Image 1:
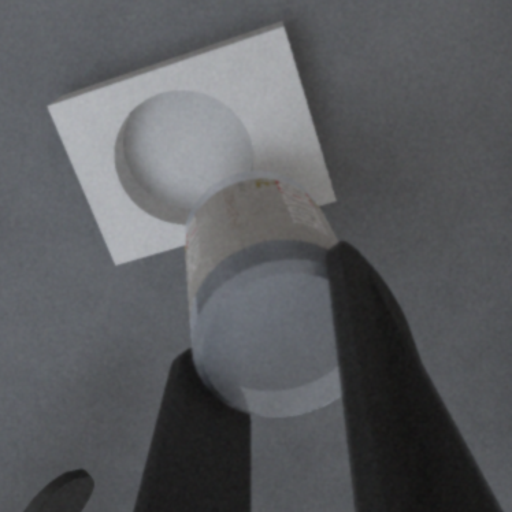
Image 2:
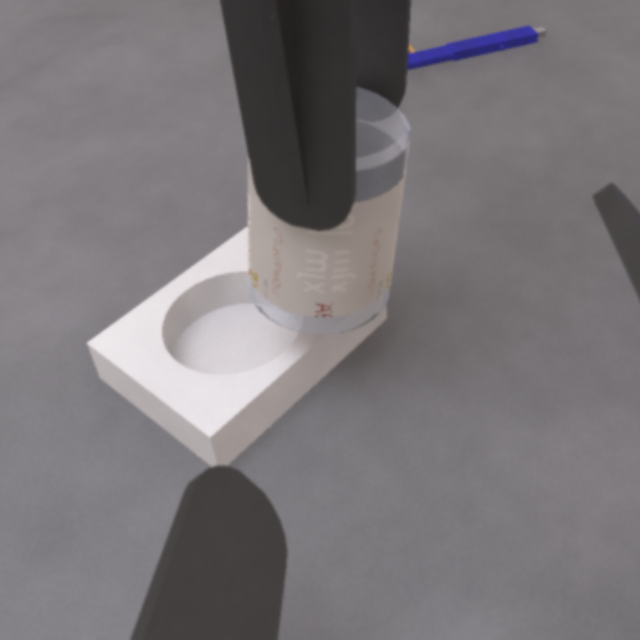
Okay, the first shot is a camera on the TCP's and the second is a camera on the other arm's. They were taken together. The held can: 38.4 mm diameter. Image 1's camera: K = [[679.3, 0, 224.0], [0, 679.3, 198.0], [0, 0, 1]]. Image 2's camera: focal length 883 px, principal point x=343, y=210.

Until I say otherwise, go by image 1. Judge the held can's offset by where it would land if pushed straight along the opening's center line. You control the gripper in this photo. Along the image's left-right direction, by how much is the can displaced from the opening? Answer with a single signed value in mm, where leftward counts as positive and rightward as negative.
-23.2 mm
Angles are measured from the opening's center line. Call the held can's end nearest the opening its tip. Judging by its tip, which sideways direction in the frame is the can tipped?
Left
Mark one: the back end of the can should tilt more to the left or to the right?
left
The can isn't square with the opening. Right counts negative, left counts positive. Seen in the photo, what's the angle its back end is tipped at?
-8°
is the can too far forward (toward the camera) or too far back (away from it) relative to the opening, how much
too far back, 12.6 mm
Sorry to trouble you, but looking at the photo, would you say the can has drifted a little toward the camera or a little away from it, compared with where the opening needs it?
away
